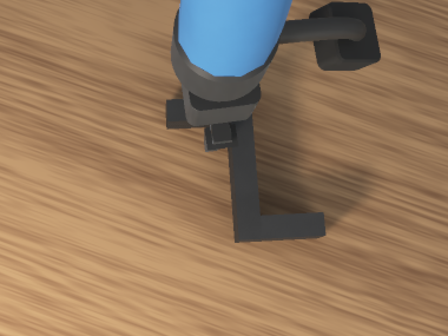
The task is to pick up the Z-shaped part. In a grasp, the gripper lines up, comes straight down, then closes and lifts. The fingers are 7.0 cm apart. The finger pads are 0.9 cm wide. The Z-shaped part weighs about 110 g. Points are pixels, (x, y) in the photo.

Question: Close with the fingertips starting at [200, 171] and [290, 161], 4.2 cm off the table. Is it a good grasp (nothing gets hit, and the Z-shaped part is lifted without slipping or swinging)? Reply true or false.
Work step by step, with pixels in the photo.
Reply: Way in: clear.
Between the pads: nothing. They close 0.8 cm short of it.
Answer: false
